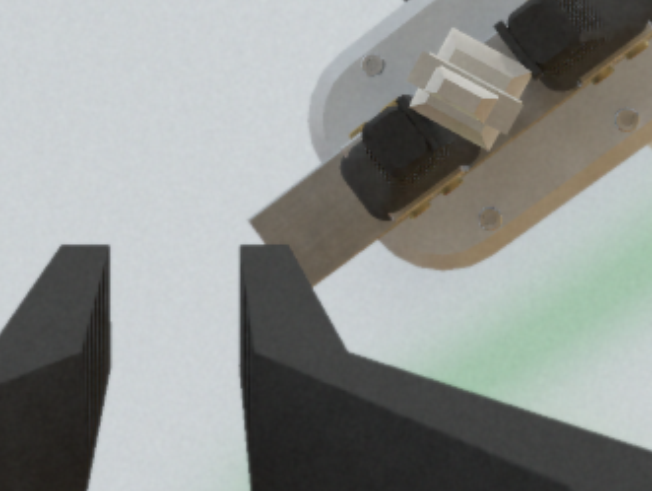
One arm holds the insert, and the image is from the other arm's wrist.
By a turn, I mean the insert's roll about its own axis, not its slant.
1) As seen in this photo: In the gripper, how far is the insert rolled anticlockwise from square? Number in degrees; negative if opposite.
+24
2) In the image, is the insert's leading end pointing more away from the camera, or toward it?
Toward
